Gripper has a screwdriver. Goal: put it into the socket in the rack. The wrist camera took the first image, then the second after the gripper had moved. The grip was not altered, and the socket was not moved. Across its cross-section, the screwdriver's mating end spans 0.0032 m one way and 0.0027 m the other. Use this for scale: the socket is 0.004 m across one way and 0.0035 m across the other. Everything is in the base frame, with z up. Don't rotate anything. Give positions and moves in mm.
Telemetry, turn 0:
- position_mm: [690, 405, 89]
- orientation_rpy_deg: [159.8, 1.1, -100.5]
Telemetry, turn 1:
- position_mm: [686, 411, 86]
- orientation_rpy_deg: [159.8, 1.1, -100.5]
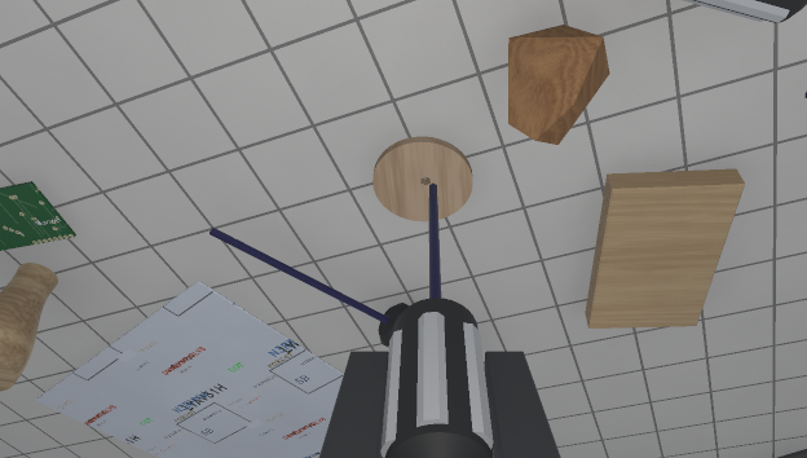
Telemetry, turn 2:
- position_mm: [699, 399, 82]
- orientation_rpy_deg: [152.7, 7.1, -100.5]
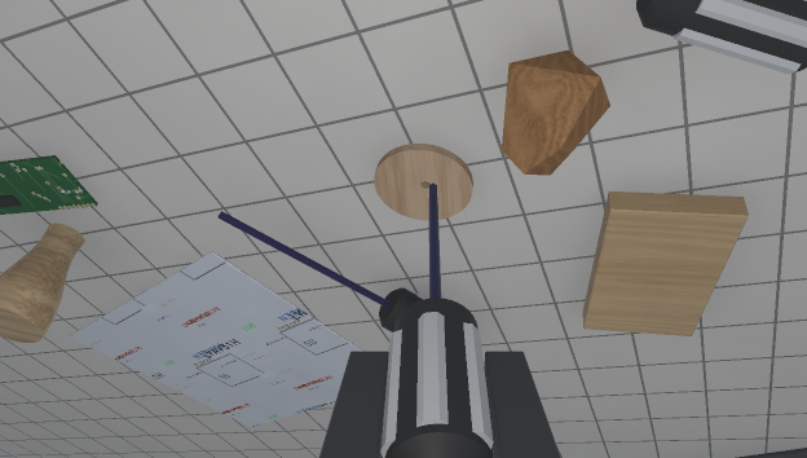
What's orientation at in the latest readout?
[152.7, 7.1, -100.5]
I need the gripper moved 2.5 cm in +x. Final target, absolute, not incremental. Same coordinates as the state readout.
[724, 399, 82]
